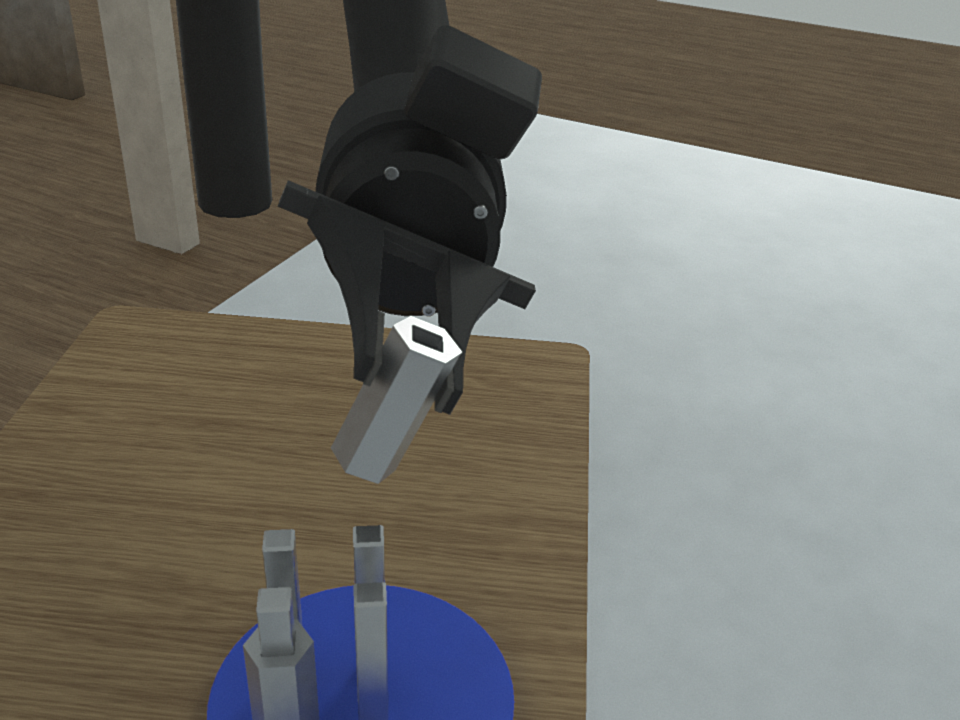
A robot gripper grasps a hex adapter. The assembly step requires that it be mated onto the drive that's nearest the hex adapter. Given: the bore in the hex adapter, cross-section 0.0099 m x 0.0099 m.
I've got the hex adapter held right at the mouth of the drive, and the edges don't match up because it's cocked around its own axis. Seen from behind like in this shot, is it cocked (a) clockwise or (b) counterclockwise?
a
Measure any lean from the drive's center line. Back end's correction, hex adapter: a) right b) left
b
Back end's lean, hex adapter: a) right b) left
a
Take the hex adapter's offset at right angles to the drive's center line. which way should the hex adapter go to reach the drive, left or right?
right
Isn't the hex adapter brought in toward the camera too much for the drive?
No
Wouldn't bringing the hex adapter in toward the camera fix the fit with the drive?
Yes
